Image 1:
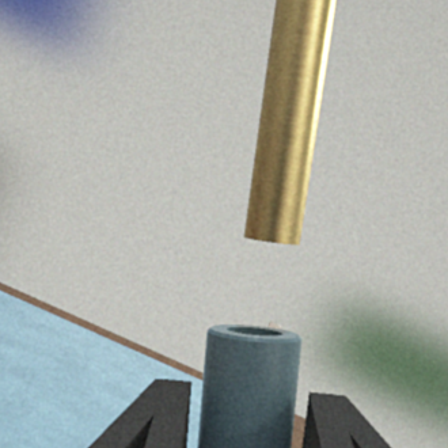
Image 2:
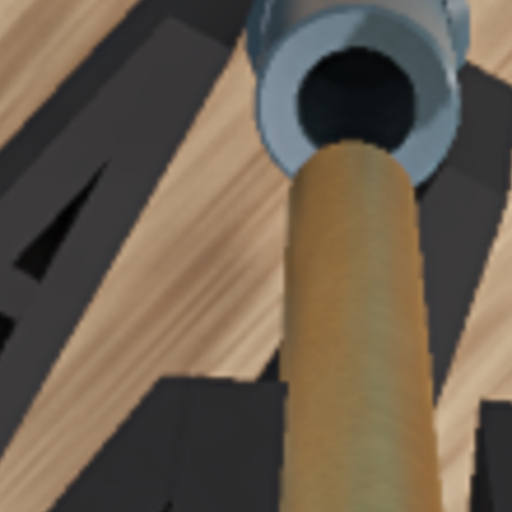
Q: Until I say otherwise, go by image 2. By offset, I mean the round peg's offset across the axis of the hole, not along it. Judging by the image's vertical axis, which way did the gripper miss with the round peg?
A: Down
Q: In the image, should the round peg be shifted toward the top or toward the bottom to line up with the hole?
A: Toward the top
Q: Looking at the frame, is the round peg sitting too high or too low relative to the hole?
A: Too low
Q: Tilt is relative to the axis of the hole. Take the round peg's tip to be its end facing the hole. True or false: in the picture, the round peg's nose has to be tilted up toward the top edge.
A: False
